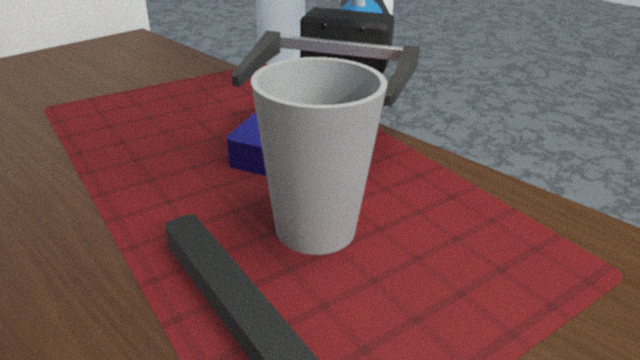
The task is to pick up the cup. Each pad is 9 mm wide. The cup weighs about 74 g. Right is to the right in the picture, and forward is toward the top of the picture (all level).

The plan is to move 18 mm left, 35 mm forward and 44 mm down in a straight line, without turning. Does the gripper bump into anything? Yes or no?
No
